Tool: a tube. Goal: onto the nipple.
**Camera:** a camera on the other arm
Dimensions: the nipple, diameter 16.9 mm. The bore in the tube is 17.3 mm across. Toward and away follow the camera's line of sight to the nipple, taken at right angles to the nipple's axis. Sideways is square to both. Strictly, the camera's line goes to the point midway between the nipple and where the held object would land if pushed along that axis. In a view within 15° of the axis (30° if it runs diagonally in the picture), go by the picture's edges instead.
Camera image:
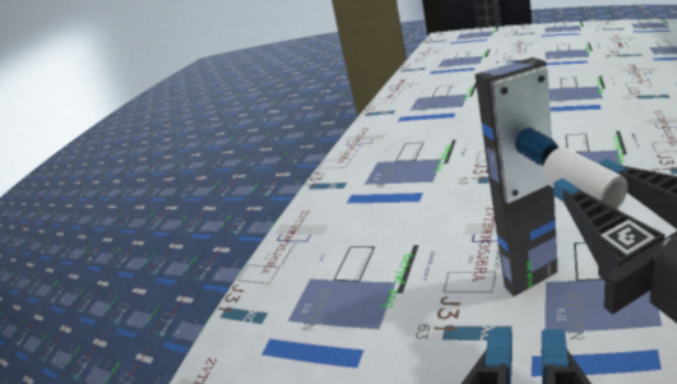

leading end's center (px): (557, 166)
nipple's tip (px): (550, 154)
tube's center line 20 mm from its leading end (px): (583, 180)
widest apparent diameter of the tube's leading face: 41 px
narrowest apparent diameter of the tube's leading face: 26 px
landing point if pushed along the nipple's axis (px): (551, 162)
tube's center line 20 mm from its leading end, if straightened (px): (581, 181)
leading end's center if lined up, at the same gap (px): (557, 158)
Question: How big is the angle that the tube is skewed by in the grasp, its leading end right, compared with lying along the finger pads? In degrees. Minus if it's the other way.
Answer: -6
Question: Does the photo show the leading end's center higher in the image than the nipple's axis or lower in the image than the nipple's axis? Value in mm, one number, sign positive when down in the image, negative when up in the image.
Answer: 3.5
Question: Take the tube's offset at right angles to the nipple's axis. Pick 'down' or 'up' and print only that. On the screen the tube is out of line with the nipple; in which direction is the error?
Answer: down
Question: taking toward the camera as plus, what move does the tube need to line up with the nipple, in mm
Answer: +3.3 mm
